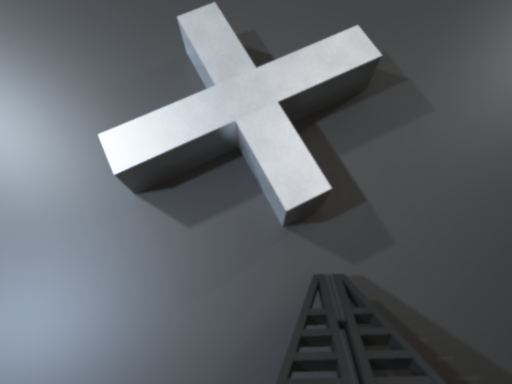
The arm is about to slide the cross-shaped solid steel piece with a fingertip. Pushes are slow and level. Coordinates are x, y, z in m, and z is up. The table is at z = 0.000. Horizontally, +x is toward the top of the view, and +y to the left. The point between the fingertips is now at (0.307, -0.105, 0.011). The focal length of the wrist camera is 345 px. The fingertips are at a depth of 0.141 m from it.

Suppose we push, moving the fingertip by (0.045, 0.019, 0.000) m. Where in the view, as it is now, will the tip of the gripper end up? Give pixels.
(278, 177)

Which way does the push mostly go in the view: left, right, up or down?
up

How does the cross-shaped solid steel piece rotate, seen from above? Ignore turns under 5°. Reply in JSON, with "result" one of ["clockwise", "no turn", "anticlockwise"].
{"result": "no turn"}
